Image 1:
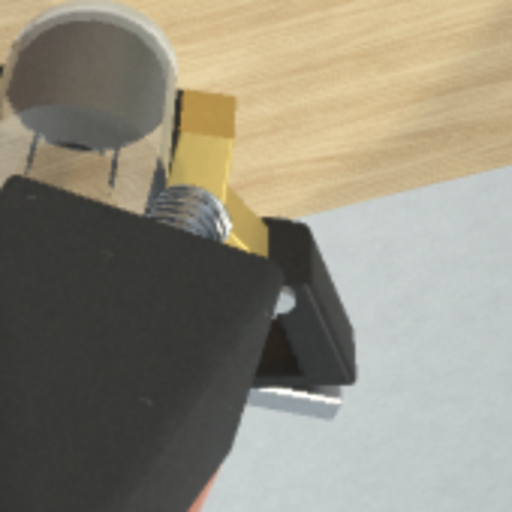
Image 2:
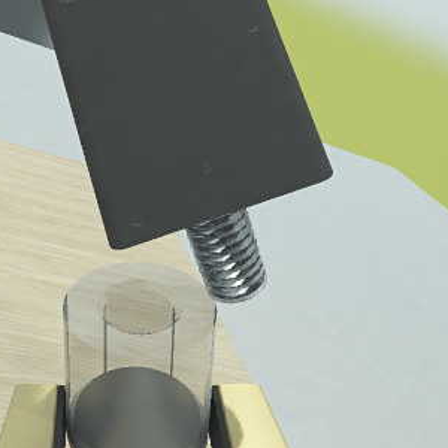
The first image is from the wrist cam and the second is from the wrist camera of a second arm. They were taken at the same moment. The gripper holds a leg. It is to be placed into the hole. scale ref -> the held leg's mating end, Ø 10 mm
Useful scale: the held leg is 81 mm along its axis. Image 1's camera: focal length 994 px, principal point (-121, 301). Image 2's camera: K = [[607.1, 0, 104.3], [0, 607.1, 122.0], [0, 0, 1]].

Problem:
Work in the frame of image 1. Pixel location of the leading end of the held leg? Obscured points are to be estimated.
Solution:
(191, 217)
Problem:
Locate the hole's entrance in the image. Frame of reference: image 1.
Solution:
(67, 184)
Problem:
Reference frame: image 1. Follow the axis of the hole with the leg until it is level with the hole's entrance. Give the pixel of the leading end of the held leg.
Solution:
(193, 200)
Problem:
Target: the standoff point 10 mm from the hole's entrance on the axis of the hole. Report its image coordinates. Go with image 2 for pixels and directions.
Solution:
(140, 249)
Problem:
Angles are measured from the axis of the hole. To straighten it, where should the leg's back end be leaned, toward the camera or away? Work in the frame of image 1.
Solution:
It should be leaned away from the camera.
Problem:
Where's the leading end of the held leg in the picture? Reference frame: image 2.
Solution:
(237, 284)
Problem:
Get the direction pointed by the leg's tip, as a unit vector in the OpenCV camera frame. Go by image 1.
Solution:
[0.56, -0.59, 0.58]
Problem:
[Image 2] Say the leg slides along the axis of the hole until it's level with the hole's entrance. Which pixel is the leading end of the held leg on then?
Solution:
(235, 301)
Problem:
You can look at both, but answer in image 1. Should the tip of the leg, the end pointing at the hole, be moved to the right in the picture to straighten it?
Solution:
No
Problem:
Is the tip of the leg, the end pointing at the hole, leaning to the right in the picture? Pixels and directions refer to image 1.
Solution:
Yes
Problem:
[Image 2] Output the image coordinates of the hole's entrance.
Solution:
(139, 304)
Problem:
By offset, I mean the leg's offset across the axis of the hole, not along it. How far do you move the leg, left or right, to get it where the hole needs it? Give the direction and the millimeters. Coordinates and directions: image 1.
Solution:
15.3 mm left
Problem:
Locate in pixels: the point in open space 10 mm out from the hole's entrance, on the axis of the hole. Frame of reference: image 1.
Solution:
(57, 236)
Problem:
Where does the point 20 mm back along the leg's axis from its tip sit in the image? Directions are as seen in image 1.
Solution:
(123, 316)
